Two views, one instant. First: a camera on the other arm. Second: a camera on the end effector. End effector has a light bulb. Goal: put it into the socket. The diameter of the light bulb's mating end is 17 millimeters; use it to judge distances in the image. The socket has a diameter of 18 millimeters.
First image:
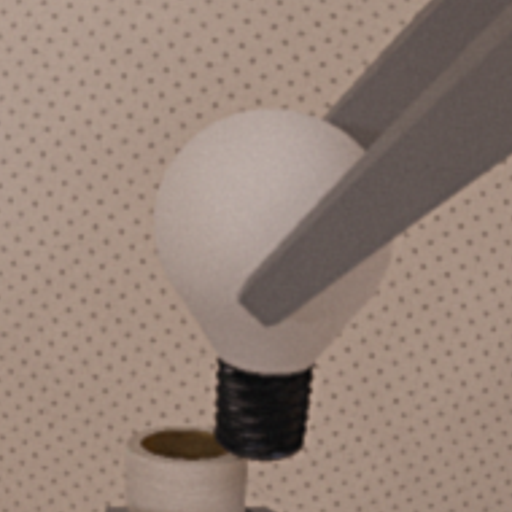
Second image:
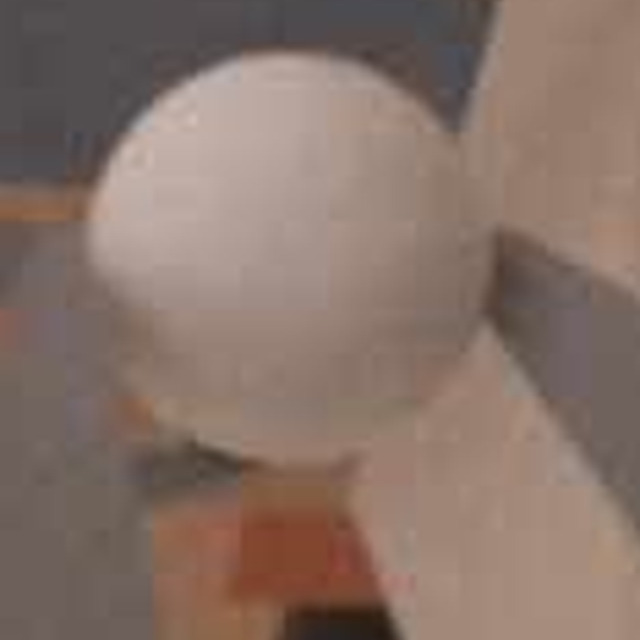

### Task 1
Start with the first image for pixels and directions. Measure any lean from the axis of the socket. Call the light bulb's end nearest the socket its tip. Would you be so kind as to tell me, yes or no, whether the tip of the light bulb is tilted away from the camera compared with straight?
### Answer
Yes
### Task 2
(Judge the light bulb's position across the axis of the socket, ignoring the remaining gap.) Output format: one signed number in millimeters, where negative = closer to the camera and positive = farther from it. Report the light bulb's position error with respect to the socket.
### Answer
-8.3
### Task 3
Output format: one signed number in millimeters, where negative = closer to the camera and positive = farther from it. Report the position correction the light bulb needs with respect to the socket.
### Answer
8.3
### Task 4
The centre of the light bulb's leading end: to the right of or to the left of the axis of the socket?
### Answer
Right
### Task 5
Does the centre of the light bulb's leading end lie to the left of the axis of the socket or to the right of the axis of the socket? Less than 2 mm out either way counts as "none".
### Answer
Right
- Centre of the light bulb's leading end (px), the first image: (259, 439)
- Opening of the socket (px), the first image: (187, 443)
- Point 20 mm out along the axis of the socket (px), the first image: (190, 341)
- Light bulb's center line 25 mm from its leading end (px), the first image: (269, 307)
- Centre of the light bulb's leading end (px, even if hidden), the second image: (239, 399)
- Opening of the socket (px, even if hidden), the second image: (286, 313)
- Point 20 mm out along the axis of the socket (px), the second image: (346, 244)
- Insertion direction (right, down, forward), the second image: [-0.26, 0.35, 0.90]
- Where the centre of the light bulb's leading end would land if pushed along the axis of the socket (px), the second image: (227, 412)
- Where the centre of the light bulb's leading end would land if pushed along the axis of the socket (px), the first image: (257, 463)
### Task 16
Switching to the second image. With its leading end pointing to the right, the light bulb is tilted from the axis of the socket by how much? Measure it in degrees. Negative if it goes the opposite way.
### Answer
11
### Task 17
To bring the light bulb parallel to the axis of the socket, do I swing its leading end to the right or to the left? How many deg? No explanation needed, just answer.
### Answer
11 degrees left
